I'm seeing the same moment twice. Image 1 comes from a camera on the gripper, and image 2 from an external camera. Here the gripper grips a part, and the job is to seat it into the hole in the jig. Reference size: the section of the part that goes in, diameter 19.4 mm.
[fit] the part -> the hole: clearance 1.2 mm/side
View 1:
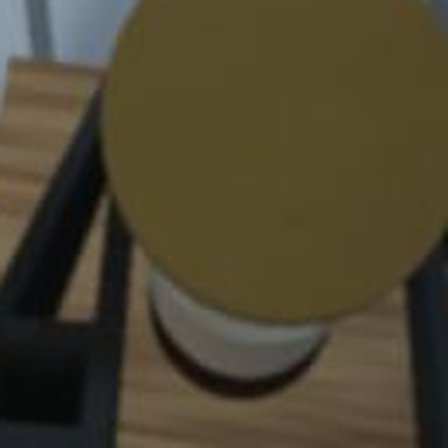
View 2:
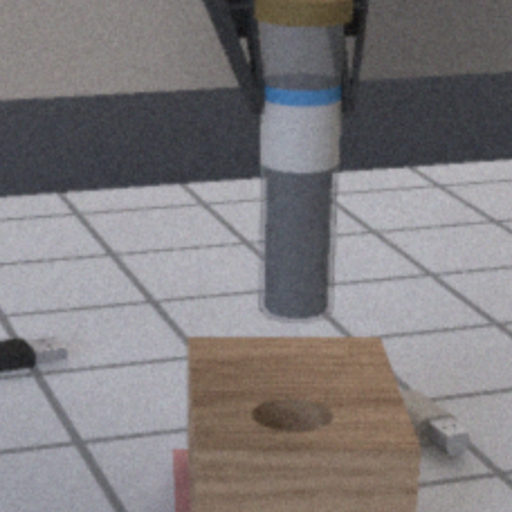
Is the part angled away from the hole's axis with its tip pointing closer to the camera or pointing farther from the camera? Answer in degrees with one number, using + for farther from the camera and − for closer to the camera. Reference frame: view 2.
0
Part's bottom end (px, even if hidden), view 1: [245, 269]
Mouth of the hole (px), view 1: [240, 293]
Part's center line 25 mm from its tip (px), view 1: [254, 234]
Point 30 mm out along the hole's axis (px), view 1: [246, 259]
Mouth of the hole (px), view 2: [292, 414]
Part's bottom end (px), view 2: [295, 311]
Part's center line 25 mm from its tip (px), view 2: [298, 218]
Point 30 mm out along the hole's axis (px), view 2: [296, 308]
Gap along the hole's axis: 29 mm
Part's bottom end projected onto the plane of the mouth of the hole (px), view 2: [292, 413]
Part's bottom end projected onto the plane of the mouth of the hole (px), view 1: [240, 300]
